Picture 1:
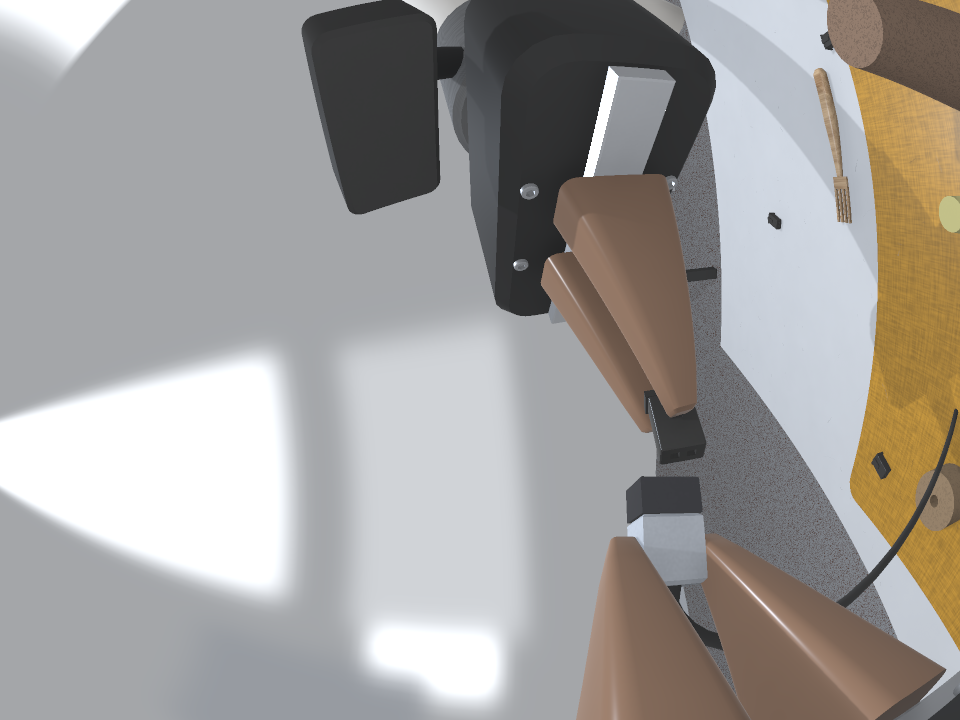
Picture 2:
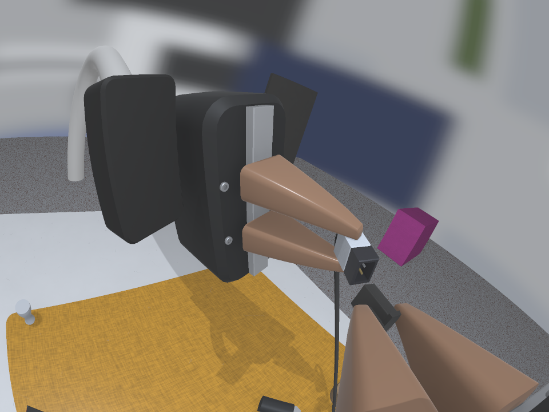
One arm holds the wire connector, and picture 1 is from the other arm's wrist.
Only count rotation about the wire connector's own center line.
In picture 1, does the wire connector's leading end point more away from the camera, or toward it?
toward

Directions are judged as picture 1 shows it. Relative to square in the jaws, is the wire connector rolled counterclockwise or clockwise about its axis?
counterclockwise

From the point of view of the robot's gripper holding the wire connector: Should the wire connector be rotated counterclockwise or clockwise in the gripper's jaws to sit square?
counterclockwise
